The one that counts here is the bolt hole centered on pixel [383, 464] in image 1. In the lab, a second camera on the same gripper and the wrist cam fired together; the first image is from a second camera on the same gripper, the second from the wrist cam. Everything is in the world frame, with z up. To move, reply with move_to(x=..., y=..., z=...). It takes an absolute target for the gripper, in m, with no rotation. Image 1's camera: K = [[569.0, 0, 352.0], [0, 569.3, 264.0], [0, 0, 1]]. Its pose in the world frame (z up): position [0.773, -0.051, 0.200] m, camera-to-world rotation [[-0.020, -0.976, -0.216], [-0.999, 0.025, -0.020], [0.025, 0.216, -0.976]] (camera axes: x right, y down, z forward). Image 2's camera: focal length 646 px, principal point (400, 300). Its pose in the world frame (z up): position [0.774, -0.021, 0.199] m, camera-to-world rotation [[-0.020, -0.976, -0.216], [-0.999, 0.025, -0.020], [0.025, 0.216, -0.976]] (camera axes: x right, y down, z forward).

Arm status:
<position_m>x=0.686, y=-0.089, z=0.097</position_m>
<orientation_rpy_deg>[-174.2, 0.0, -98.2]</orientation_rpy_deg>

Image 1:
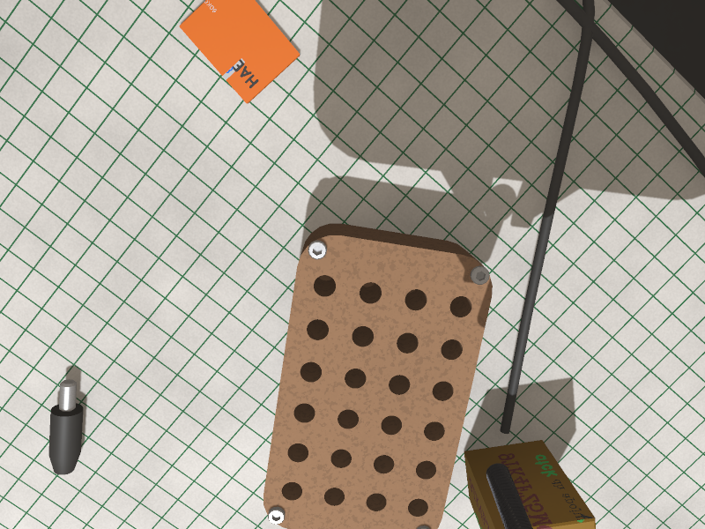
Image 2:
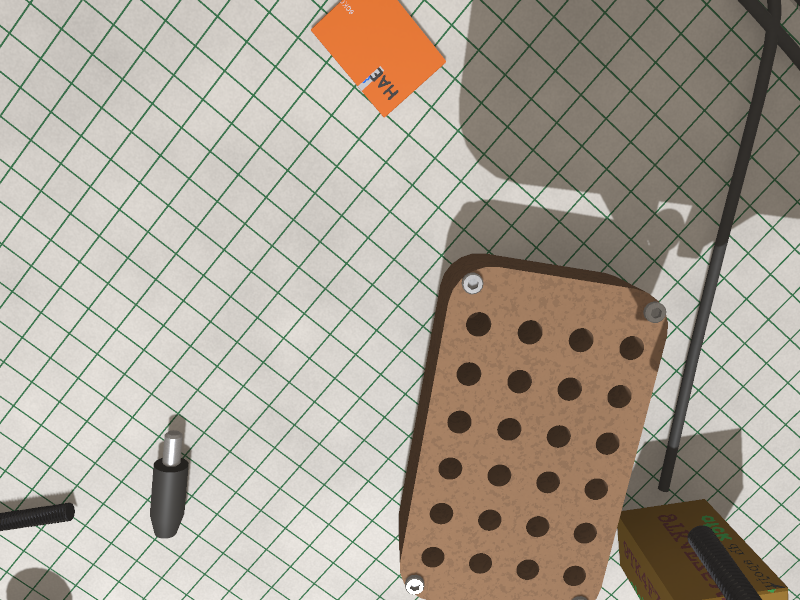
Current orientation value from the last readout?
[-174.2, 0.0, -98.2]

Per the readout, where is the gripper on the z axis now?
0.097

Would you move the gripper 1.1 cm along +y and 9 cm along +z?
move_to(x=0.686, y=-0.078, z=0.187)
